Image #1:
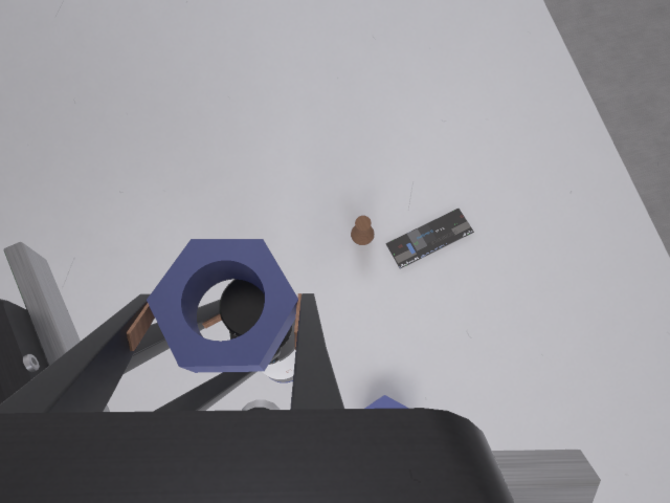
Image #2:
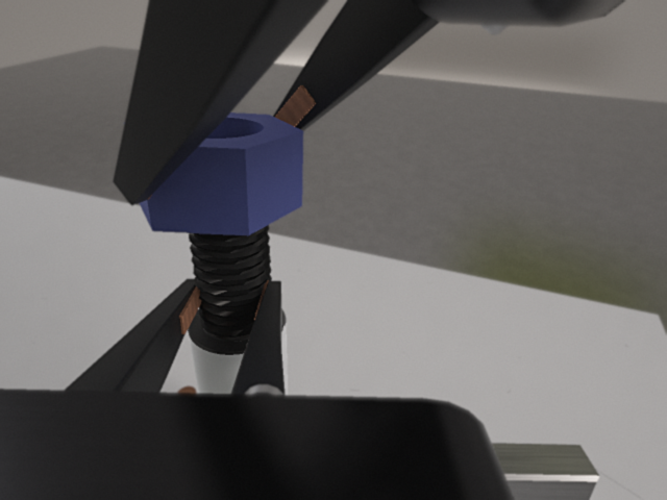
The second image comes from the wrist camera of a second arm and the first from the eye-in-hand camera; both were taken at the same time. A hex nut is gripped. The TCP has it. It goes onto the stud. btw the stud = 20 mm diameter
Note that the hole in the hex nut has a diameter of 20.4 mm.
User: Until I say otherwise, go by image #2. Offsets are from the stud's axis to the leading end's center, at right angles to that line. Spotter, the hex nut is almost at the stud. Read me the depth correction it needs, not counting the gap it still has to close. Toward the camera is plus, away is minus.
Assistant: -5.7 mm
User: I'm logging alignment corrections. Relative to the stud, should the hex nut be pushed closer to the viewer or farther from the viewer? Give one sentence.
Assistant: It should be pushed farther from the viewer.
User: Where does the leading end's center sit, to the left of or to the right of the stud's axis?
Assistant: Left
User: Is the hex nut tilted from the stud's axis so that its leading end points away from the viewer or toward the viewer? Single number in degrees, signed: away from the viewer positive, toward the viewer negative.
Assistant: -1
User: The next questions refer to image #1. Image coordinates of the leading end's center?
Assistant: [233, 313]
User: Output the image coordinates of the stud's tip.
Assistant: [252, 304]
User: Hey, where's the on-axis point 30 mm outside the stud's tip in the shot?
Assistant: [234, 273]
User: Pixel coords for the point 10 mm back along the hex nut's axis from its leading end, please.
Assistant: [227, 305]
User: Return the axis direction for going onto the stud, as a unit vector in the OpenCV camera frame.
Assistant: [-0.04, 0.34, 0.94]
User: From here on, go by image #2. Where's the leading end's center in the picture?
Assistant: [219, 203]
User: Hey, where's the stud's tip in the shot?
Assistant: [226, 197]
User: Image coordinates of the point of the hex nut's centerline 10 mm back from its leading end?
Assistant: [216, 159]
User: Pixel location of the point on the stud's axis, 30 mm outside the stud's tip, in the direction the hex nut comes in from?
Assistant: [213, 60]
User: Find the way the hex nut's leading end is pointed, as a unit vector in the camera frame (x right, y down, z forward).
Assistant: [-0.05, 0.88, 0.46]
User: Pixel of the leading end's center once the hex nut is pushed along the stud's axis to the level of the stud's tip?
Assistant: [220, 207]
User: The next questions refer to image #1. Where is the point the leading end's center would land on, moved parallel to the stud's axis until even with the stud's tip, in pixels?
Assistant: [233, 314]
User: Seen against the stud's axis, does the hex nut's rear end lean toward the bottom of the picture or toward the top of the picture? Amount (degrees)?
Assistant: 0 degrees
